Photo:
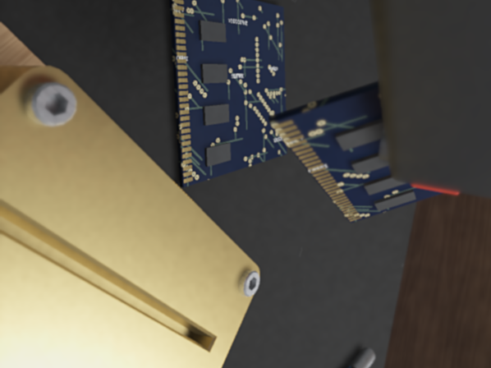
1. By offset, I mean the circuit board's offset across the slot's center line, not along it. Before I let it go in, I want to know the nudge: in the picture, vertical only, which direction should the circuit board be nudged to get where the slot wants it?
Down
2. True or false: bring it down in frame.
True
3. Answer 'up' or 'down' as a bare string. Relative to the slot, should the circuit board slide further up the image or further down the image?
down
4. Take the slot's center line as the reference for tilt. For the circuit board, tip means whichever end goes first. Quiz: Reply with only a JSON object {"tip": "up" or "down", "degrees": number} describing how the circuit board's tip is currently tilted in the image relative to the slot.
{"tip": "down", "degrees": 25}
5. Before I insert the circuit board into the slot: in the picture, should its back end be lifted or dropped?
Dropped
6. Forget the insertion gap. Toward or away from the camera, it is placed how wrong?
Too far away from the camera
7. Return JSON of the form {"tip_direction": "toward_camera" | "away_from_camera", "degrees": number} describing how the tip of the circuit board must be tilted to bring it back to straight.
{"tip_direction": "away_from_camera", "degrees": 12}
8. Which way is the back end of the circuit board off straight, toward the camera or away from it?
Away from the camera, by 12°.
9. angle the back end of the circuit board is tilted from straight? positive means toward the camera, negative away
-12°
